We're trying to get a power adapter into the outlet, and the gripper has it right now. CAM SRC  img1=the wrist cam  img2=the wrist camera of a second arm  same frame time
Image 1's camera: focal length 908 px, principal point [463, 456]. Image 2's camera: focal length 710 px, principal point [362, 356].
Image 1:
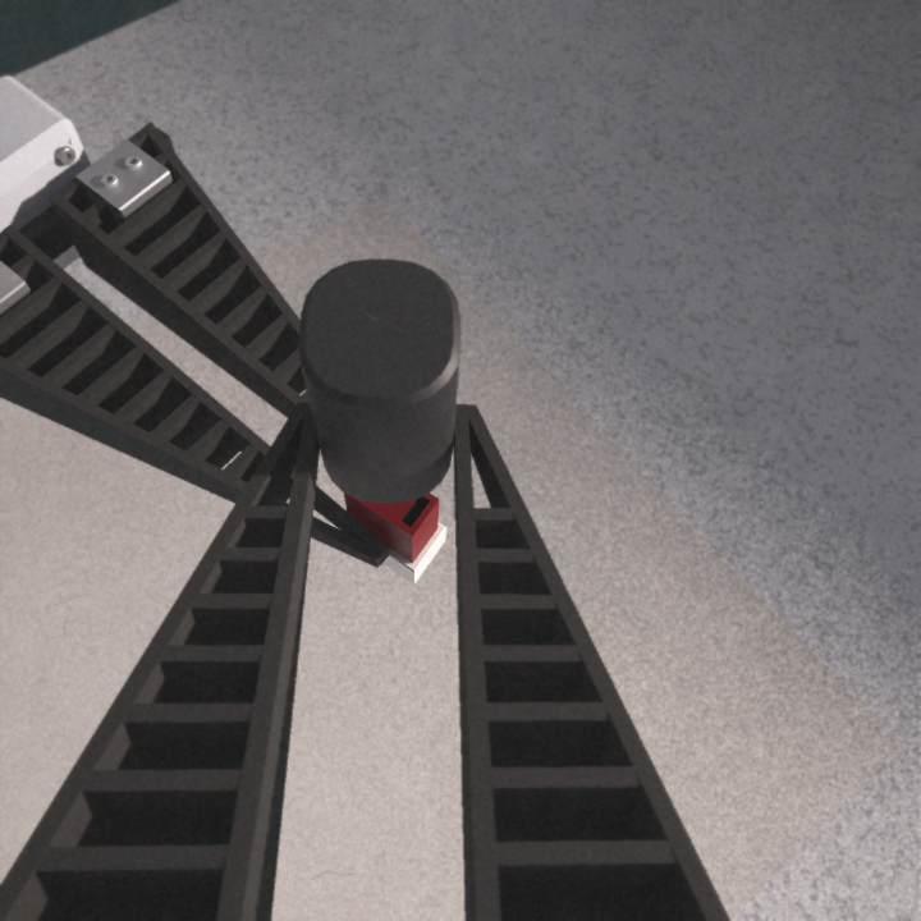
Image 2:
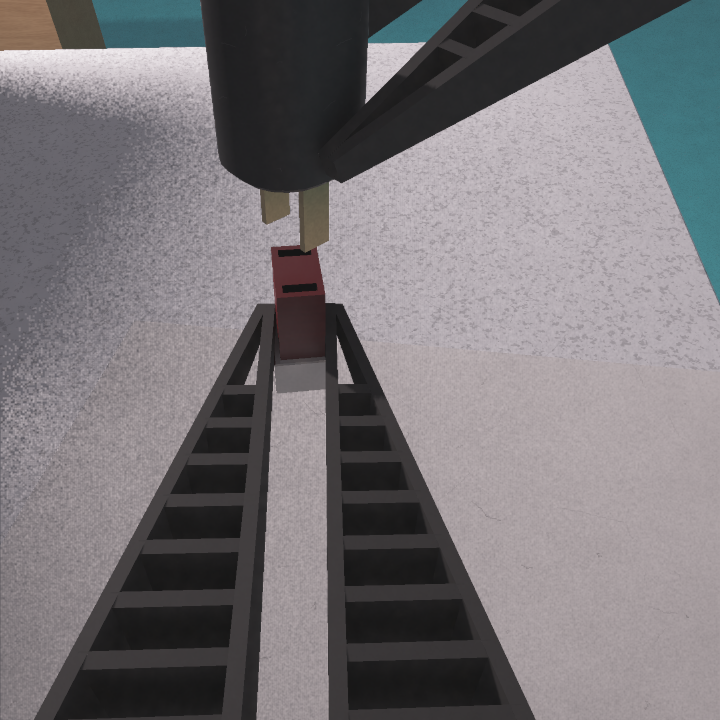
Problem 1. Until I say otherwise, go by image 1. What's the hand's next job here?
Roll the power adapter 33.8° clockwise, as seen from its back end. Then push it straight in.

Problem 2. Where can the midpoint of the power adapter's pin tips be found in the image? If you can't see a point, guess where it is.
[390, 477]

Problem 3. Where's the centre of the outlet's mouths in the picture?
[391, 495]

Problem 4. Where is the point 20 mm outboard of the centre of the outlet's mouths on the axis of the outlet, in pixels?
[389, 456]

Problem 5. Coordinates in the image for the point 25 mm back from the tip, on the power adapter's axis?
[386, 421]

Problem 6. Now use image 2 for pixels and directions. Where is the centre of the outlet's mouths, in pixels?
[297, 269]

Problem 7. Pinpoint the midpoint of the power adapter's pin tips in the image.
[295, 232]

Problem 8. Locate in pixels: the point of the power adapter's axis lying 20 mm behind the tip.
[291, 144]

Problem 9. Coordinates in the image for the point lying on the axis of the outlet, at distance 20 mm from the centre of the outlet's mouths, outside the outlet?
[294, 189]

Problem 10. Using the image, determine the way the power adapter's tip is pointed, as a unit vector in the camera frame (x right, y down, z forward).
[-0.03, 0.71, 0.70]

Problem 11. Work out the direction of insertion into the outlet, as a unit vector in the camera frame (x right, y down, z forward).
[-0.03, 0.71, 0.70]

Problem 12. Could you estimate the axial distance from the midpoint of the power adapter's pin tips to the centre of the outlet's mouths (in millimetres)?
9.7

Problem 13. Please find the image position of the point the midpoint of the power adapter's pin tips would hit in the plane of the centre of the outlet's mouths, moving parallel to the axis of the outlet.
[296, 269]

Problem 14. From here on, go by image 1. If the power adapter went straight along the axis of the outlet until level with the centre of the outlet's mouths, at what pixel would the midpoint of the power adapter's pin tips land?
[391, 495]
